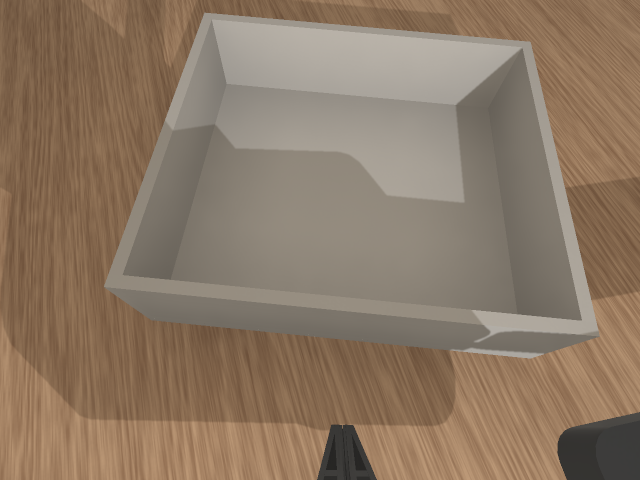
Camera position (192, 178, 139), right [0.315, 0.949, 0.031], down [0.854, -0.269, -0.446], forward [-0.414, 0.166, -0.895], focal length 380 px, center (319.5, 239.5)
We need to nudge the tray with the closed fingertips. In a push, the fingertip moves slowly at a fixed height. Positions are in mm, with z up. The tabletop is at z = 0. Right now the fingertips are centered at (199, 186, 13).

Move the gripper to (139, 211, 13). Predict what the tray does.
It slides along with almost no turn.
